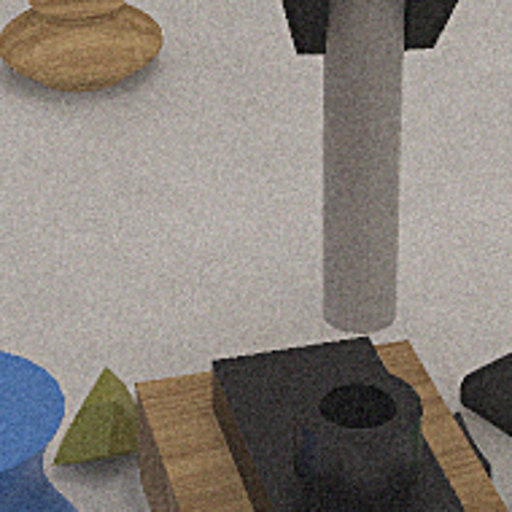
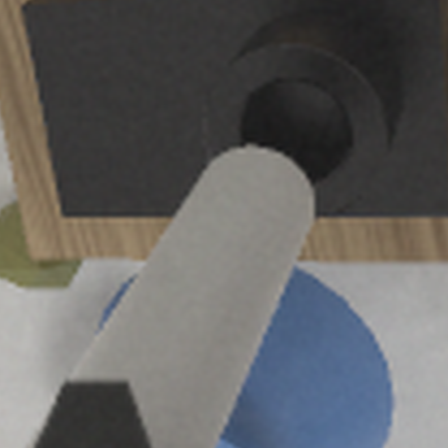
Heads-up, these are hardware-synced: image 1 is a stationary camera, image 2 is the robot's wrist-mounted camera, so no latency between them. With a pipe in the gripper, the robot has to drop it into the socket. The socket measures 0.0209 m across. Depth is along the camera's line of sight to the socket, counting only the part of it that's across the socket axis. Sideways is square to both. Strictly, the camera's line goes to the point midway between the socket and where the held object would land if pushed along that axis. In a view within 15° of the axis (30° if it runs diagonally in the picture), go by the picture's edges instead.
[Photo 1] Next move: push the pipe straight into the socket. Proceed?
Yes. It's lined up and straight, so push it straight in.
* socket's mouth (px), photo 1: (358, 403)
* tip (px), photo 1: (359, 312)
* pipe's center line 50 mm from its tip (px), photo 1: (361, 148)
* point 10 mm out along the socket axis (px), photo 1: (358, 373)
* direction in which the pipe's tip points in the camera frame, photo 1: [0.01, 0.87, 0.49]
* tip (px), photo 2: (255, 202)
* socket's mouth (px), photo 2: (292, 135)
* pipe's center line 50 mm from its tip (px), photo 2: (170, 362)
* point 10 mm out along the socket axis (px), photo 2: (281, 156)
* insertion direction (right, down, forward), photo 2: [0.33, -0.43, 0.84]
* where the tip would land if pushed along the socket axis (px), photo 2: (292, 135)
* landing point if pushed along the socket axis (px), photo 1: (357, 403)
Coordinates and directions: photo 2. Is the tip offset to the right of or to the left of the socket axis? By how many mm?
0.0 mm
